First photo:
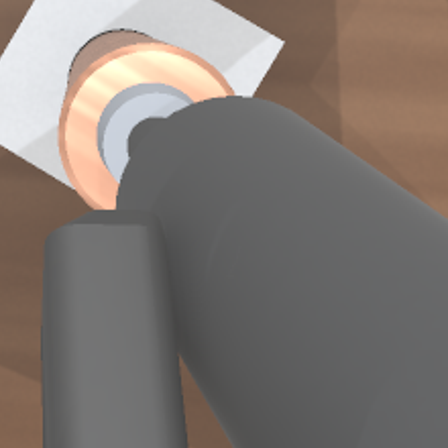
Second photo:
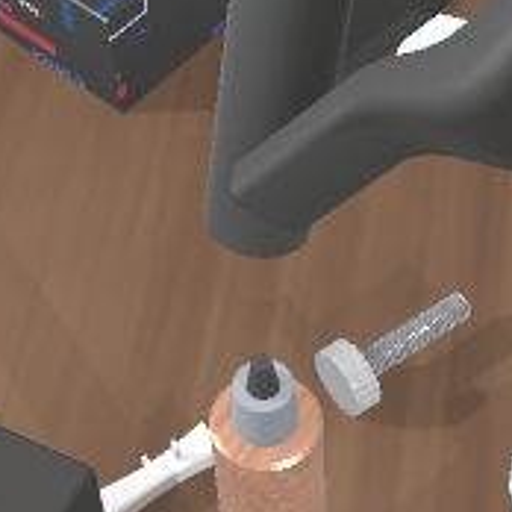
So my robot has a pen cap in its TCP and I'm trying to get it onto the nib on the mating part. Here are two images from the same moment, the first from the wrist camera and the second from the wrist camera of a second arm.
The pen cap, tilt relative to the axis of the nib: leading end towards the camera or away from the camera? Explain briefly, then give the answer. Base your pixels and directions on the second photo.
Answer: If it were straight, the pen cap would be seen about 38° from end-on
It's seen about 45° from end-on
Its rear end leans 45 - 38 = 7° away from the camera, so its leading end points towards the camera
Final answer: Towards
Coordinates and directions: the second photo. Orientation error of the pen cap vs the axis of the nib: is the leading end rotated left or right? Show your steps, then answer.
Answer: Leading end at [258, 220]
20 mm back along its center line: [279, 81]
If it were straight, that would be at [249, 99]
The difference has a component of 31.0 px right
At about 9.95 px/mm, that's 31.0 / 9.95 = 3.1 mm
Its rear end leans asin(3.1 / 20) = 9° that way, so its leading end points left
Final answer: Left
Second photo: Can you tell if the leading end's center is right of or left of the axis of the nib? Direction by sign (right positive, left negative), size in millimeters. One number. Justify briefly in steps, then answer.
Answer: Leading end at [258, 220], nib at [261, 362]
Gap along the axis ≈ 25.1 mm
Pushed straight on, it lands at [267, 346]
Its miss has a component of 6.9 px right
Scale that way ≈ 8.29 px/mm
Offset = 6.9 / 8.29 = 0.8 mm
Final answer: +0.8
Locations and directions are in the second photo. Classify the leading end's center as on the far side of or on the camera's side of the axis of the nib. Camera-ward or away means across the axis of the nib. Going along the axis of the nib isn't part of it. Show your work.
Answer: Leading end at [258, 220], nib at [261, 362]
Gap along the axis ≈ 25.1 mm
Pushed straight on, it lands at [267, 346]
Its miss has a component of 15.0 px away from the camera
Scale that way ≈ 6.98 px/mm
Offset = 15.0 / 6.98 = 2.1 mm
Final answer: Far side
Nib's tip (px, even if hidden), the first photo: [160, 152]
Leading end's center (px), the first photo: [229, 209]
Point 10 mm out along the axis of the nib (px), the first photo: [168, 168]
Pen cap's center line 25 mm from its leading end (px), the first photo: [408, 403]
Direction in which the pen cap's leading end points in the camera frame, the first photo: [-0.04, -0.11, 0.99]
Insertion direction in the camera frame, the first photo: [0.11, 0.02, 0.99]
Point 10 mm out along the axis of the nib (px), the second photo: [257, 315]
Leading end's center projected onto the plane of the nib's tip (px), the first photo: [193, 160]
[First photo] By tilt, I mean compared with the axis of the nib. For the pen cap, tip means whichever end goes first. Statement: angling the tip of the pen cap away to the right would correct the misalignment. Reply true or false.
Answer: true
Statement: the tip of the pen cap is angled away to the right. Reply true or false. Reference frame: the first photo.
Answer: false
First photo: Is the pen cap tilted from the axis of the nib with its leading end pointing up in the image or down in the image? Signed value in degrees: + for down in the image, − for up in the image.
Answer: -8
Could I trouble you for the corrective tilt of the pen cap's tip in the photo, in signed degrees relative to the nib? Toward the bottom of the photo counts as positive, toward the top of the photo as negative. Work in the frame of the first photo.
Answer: +8°
